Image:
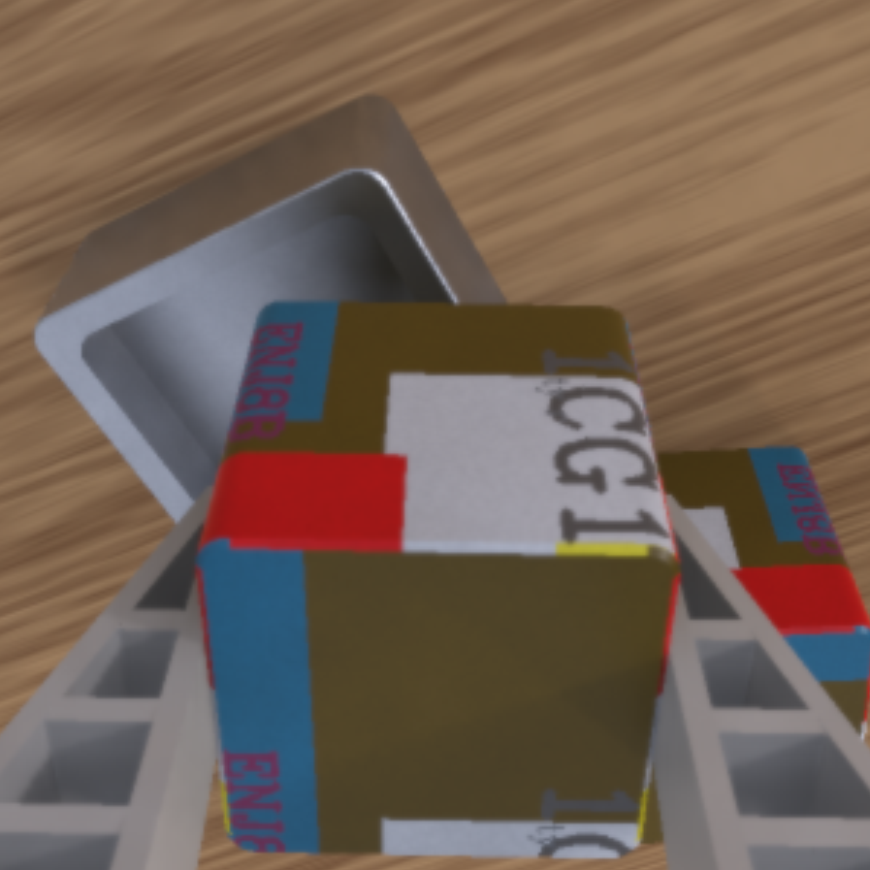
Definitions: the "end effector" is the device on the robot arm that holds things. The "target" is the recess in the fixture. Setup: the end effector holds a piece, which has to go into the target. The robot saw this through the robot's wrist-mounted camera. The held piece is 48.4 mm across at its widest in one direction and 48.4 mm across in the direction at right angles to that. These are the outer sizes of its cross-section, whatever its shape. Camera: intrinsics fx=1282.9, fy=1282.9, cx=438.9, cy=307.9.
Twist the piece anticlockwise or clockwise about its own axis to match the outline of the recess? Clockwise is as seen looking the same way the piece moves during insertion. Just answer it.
anticlockwise
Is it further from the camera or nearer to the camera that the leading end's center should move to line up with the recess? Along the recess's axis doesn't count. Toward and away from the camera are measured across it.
further
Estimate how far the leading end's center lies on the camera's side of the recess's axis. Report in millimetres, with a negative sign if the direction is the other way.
7.0
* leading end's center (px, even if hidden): (439, 449)
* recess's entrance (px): (296, 402)
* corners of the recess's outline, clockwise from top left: (69, 343), (357, 205), (512, 458), (245, 568)
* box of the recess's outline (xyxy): [69, 205, 512, 568]
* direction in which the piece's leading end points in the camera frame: [0.01, -0.52, 0.86]
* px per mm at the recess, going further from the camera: 5.4
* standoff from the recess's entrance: 17.8 mm
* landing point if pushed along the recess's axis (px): (441, 379)
